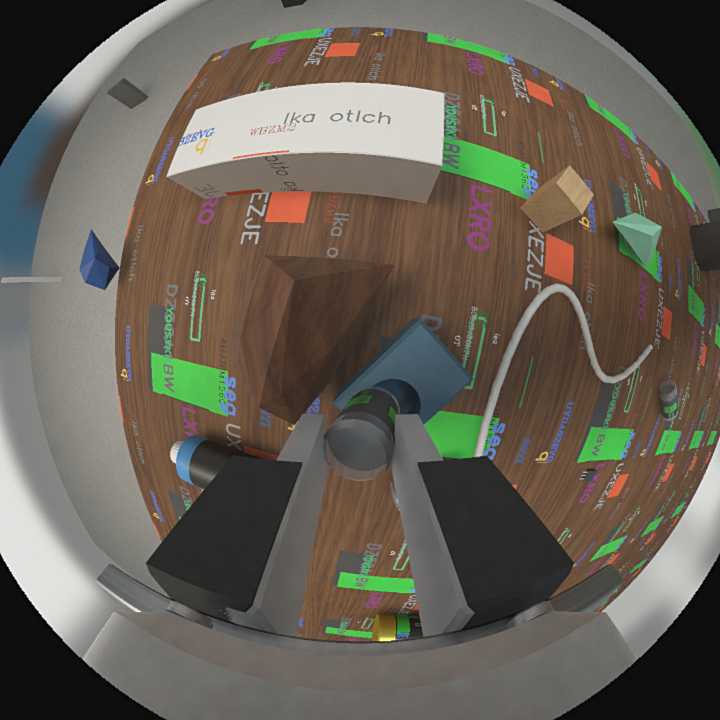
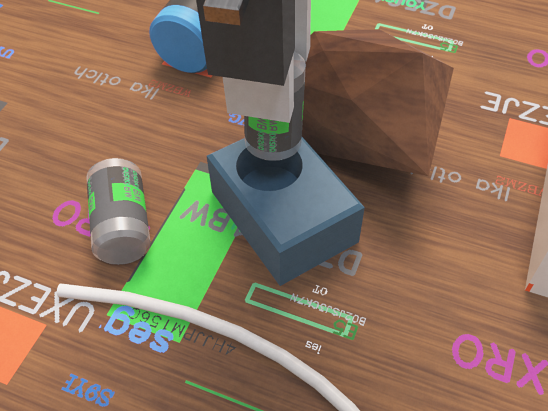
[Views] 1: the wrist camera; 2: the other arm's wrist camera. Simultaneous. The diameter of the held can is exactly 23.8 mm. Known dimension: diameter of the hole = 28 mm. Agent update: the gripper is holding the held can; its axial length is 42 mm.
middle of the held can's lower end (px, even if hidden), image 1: (374, 409)
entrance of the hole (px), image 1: (392, 406)
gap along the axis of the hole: 3 mm
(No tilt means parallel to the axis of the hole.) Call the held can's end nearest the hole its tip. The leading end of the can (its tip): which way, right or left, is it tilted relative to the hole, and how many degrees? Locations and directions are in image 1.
Right, 7.6°
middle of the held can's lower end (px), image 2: (273, 145)
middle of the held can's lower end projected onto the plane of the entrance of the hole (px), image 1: (374, 407)
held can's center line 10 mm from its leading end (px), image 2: (273, 126)
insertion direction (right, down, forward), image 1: [0.07, -0.17, 0.98]
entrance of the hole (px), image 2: (269, 164)
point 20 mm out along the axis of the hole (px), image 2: (268, 132)
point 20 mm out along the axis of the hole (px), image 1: (394, 423)
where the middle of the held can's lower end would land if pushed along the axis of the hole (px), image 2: (273, 149)
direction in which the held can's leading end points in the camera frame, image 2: [-0.01, 0.70, 0.72]
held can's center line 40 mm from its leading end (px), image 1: (356, 451)
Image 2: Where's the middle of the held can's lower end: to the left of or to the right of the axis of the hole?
right
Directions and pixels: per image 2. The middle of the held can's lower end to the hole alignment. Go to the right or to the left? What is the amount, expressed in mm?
left, 2 mm
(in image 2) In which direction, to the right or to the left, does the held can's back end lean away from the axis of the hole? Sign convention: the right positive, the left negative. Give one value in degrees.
+1.7
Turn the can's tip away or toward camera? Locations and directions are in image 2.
away
